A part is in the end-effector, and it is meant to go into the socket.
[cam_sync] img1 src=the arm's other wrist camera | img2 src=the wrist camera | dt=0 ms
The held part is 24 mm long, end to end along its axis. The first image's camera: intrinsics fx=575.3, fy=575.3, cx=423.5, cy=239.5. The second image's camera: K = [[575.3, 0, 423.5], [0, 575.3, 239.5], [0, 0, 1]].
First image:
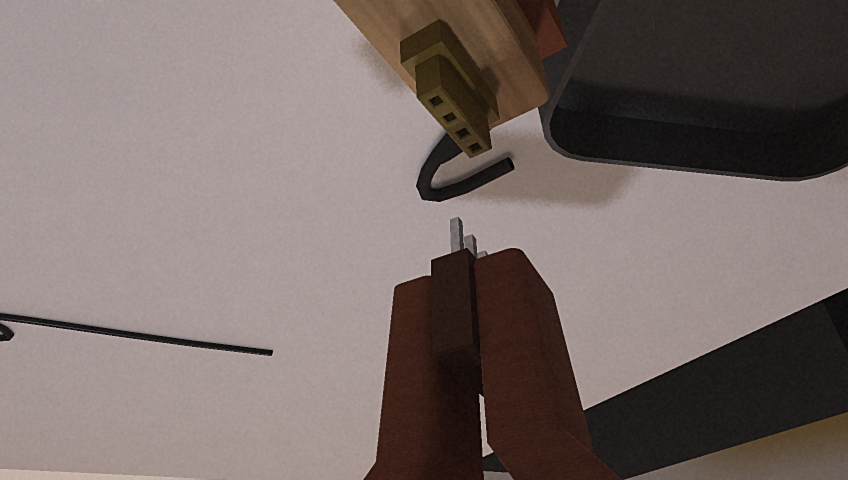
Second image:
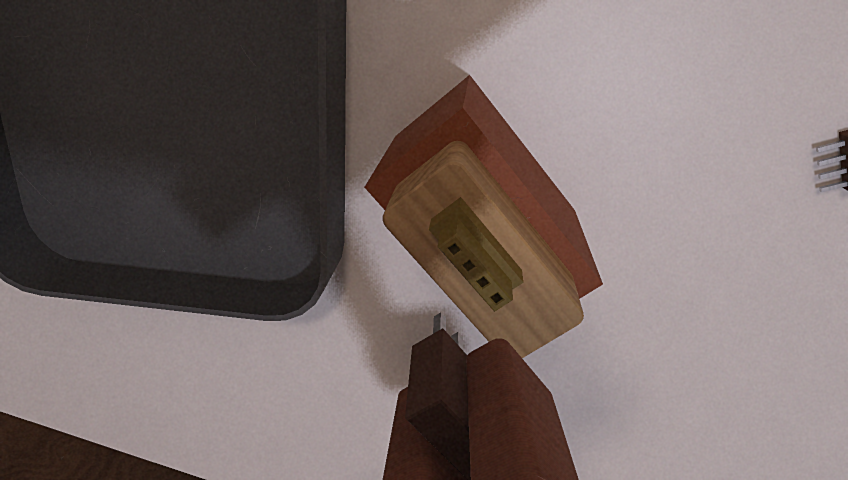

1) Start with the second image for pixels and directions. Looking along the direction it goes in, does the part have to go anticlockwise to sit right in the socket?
Yes
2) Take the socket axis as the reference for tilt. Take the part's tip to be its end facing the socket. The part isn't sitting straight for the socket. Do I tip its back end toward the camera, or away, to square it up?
Toward
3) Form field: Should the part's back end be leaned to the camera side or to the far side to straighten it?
The back end should be leaned 4° to the camera side.
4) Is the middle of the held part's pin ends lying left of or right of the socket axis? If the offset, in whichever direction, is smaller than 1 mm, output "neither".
Left
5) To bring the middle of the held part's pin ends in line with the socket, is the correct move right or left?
Right
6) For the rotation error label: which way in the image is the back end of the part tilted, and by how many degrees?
Right, 3°
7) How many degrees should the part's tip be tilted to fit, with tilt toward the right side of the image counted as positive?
3°
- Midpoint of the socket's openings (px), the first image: [456, 126]
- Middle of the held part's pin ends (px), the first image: [476, 246]
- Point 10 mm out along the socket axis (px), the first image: [460, 164]
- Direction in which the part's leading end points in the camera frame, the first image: [0.00, -0.78, 0.62]
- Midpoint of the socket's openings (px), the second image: [475, 274]
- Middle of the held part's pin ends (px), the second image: [465, 345]
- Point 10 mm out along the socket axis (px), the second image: [474, 297]
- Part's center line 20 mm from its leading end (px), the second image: [467, 432]
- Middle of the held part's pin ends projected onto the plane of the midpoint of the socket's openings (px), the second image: [470, 273]
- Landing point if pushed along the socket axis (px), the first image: [462, 127]
